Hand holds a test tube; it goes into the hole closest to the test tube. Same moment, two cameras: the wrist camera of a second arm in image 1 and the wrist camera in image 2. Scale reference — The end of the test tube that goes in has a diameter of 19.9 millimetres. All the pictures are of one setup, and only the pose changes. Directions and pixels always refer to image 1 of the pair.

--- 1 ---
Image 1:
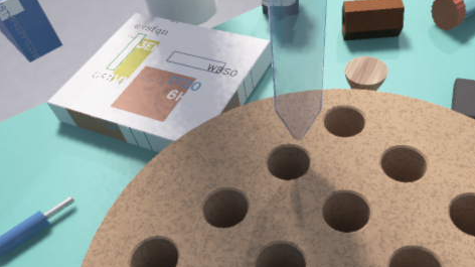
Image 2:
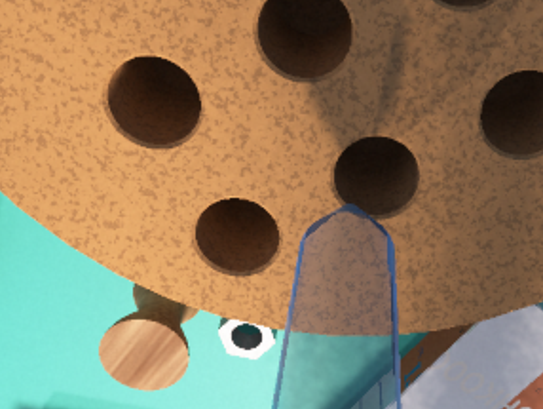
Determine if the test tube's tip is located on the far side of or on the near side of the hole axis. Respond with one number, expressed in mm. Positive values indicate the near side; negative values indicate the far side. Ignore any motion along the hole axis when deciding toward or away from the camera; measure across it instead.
-5
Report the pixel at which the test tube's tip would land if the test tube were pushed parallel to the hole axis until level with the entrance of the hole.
[299, 152]
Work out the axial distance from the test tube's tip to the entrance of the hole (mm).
12

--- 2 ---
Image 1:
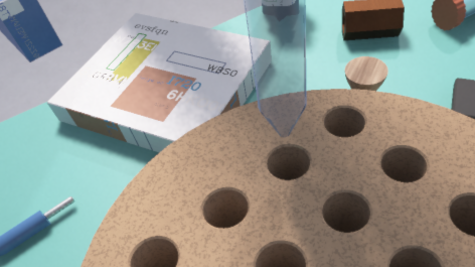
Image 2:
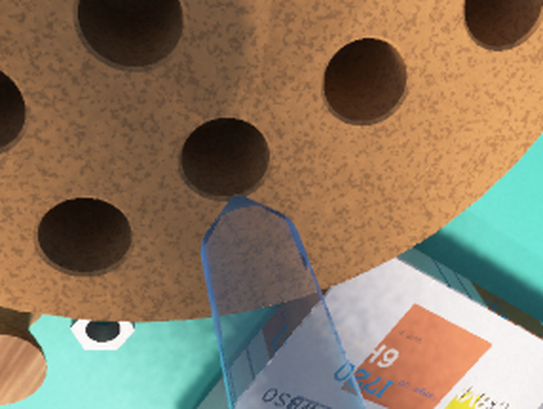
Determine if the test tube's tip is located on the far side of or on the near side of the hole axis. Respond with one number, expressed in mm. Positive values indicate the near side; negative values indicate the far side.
-3
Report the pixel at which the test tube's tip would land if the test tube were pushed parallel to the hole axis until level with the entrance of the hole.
[286, 157]
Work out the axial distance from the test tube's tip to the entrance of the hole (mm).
17

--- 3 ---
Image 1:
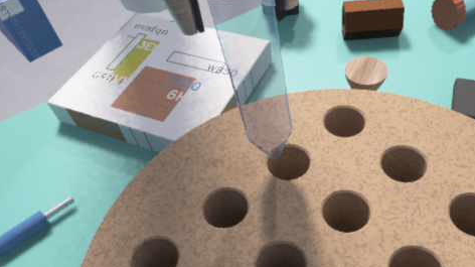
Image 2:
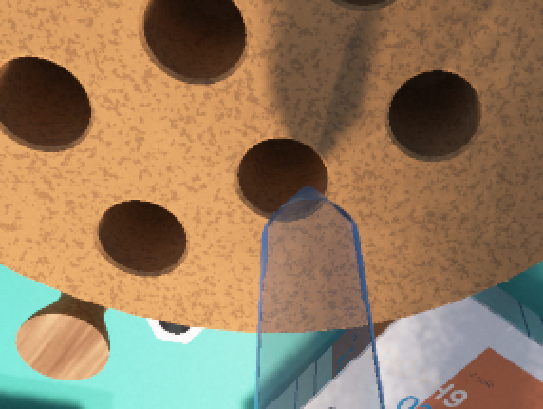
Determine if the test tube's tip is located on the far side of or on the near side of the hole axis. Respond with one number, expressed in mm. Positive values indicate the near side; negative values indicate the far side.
1
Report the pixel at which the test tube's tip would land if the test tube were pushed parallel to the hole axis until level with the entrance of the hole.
[275, 164]
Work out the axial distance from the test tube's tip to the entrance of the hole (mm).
6
